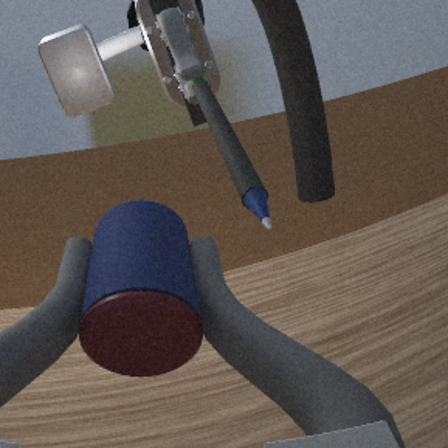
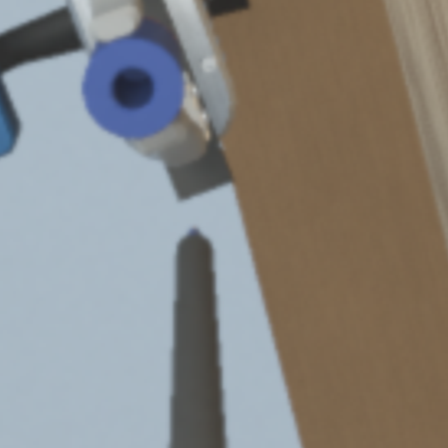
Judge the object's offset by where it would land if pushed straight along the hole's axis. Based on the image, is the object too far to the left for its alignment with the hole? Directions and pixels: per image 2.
No
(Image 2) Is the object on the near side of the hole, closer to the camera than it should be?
No
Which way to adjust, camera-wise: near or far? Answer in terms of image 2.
Near.
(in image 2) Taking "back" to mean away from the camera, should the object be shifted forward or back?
forward
